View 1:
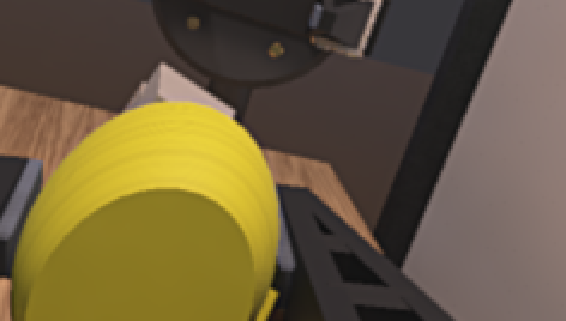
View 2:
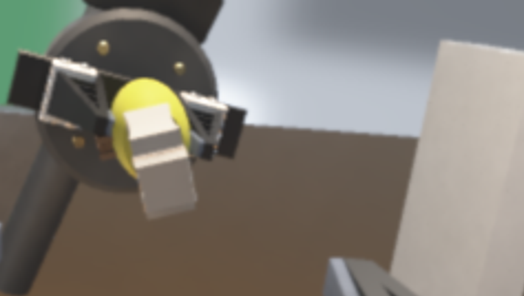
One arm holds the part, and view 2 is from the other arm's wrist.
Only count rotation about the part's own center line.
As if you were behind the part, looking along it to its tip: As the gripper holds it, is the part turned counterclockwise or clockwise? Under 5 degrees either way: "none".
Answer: clockwise
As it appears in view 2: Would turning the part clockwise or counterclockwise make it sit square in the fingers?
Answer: clockwise
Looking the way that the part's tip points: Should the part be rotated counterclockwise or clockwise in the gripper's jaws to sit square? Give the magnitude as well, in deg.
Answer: counterclockwise, 28 degrees
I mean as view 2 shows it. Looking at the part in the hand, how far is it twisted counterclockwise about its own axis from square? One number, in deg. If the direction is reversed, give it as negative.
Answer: 28
